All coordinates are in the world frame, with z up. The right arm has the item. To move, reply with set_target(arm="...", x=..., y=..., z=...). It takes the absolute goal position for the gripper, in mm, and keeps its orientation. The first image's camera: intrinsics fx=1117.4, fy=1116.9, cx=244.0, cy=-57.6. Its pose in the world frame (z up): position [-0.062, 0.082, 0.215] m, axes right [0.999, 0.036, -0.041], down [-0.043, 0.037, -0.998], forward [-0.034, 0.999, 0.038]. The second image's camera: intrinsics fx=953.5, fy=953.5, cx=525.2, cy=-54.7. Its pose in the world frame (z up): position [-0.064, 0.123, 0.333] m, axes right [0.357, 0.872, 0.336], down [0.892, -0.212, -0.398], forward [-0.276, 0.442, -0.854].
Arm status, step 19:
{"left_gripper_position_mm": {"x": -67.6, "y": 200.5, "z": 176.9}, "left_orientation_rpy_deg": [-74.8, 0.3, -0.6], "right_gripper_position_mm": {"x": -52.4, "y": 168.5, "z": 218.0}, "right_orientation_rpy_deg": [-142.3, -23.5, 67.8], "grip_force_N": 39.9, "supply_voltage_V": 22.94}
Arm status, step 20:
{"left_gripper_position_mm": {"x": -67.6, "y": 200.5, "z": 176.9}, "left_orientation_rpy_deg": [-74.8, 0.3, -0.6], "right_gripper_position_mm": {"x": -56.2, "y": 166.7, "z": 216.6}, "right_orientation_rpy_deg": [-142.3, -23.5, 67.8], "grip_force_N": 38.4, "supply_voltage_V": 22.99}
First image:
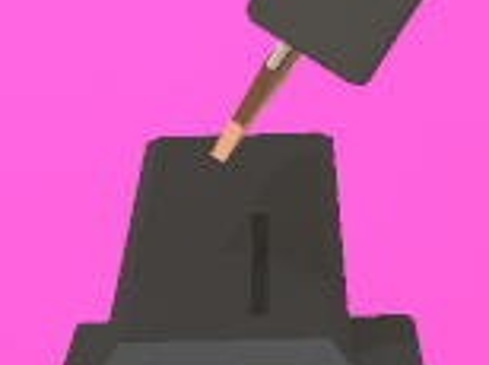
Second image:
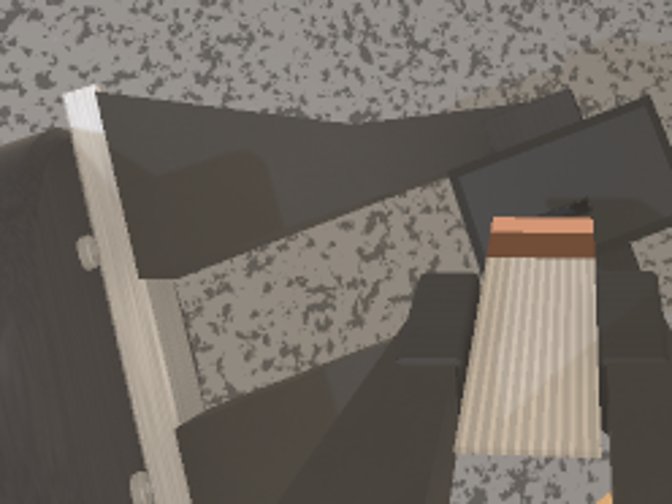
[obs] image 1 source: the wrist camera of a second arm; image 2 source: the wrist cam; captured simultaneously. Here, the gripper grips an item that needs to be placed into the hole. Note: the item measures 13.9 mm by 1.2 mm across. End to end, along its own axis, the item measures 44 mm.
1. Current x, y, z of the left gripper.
{"x": -67.6, "y": 200.5, "z": 176.9}
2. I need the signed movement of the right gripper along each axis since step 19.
{"x": -3.8, "y": -1.8, "z": -1.4}
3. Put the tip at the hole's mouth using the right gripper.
set_target(arm="right", x=-56.3, y=172.5, z=203.3)
